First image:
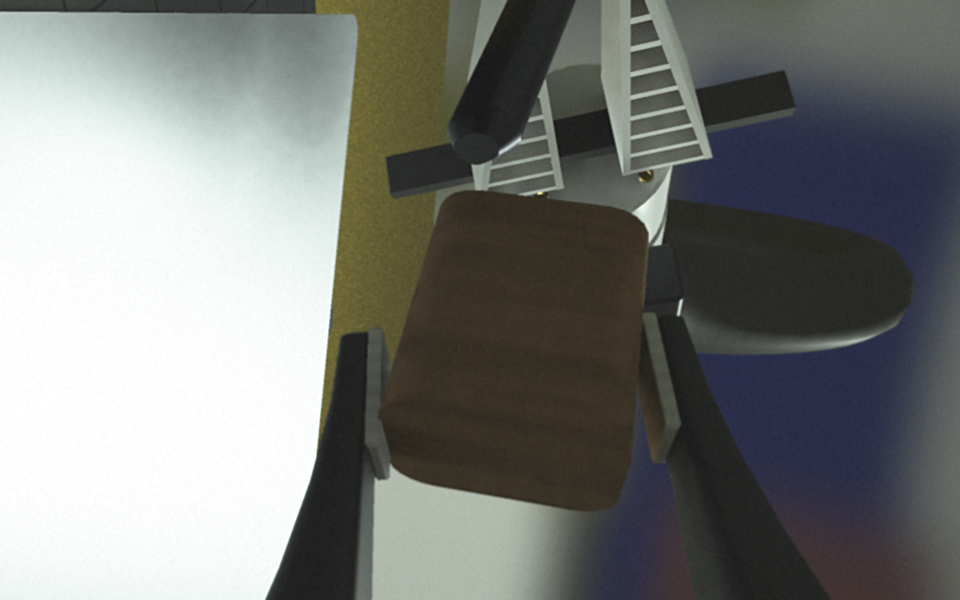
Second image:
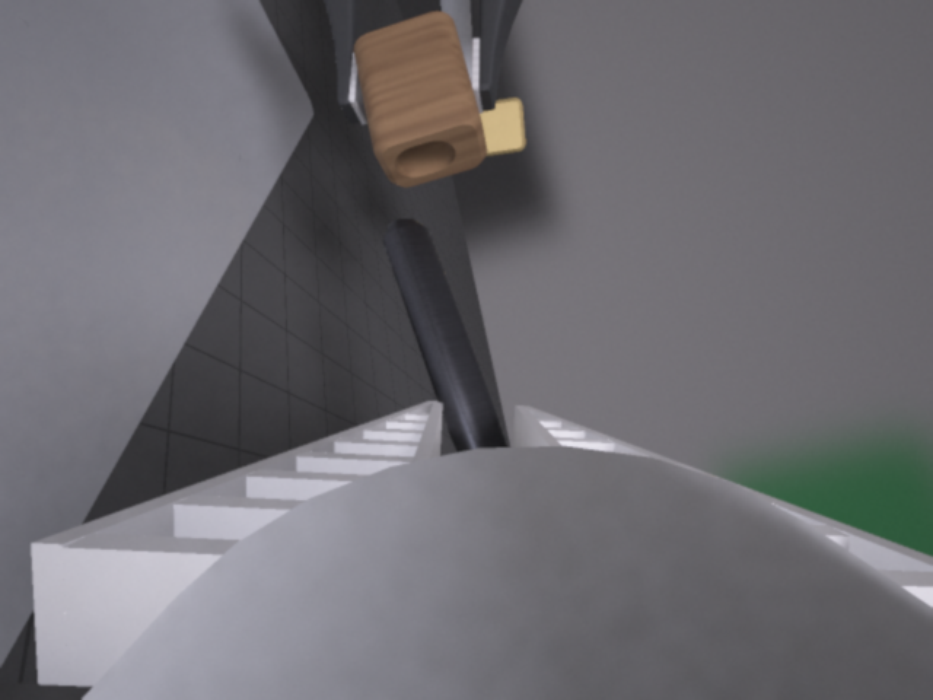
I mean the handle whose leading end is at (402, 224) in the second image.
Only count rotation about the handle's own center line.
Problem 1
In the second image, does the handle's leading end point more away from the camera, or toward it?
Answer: Away
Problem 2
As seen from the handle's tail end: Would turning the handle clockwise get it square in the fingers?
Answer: No
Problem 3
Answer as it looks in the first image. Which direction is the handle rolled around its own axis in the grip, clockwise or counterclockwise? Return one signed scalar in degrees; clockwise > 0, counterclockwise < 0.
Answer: -29
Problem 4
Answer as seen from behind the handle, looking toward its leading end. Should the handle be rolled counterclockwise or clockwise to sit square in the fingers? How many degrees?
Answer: Counterclockwise, 29°
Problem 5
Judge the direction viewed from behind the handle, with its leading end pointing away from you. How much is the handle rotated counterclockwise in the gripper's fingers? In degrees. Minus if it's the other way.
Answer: -29
